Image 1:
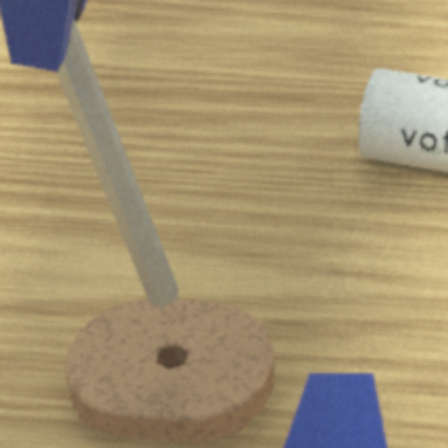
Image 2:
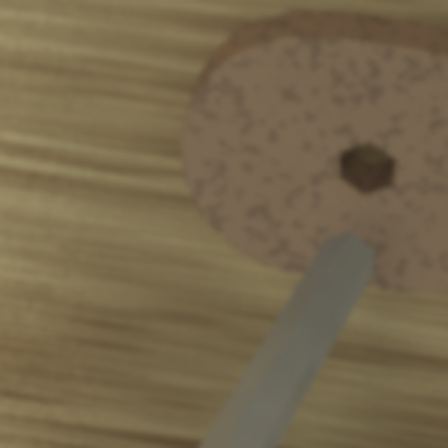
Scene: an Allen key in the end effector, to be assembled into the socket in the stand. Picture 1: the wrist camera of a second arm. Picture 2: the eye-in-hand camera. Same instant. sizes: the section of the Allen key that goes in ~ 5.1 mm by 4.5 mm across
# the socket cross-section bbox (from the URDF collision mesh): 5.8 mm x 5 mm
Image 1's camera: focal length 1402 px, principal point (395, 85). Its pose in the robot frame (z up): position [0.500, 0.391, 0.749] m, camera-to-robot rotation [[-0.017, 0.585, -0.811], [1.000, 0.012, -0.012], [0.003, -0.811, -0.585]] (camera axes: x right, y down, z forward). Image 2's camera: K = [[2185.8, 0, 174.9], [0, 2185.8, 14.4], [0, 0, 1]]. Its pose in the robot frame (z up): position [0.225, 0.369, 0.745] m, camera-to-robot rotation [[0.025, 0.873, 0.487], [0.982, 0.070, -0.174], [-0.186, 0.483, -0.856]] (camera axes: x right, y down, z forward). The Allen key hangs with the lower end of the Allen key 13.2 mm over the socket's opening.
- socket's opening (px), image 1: (172, 355)
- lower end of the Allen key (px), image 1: (164, 298)
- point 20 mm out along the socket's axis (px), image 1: (160, 267)
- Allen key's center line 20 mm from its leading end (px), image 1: (127, 204)
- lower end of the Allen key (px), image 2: (350, 254)
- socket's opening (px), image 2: (366, 171)
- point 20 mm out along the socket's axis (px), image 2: (340, 299)
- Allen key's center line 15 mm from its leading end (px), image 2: (293, 352)
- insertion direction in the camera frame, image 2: [0.19, -0.48, 0.86]
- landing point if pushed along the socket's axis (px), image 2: (367, 171)
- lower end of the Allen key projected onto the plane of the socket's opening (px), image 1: (172, 355)
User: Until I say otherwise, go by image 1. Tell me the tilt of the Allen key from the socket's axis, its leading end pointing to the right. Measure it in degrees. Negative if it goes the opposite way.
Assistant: 10.8
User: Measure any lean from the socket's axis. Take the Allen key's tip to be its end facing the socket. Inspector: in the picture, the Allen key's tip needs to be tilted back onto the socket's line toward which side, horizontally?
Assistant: Left
